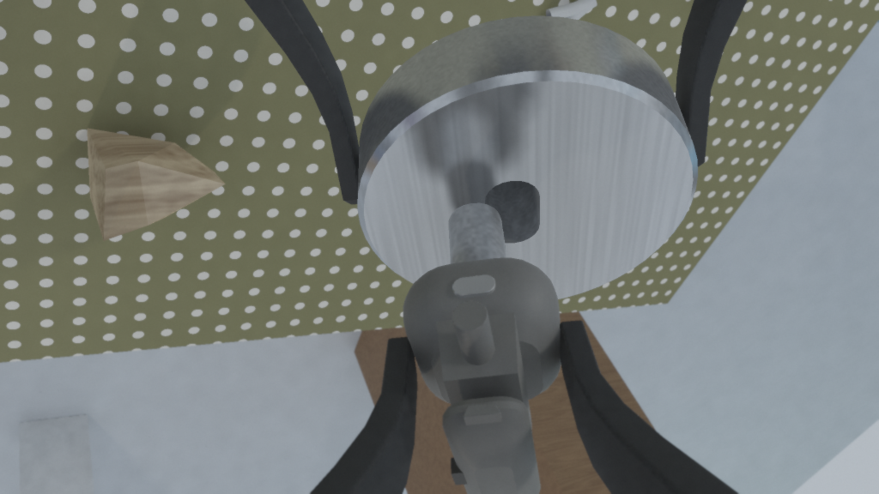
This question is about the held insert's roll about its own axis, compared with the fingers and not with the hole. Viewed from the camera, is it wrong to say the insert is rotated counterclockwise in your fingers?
No
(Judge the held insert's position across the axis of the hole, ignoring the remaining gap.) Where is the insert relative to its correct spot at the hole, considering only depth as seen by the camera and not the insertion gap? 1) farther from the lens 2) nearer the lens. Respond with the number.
2
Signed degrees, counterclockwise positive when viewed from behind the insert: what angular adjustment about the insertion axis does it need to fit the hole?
-4
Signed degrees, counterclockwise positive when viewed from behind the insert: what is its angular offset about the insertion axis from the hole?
+4
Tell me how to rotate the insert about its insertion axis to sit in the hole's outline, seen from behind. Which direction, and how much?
Clockwise, 4 degrees
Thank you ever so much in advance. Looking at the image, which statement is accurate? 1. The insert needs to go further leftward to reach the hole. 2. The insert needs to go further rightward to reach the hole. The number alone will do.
2
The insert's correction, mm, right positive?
8 mm
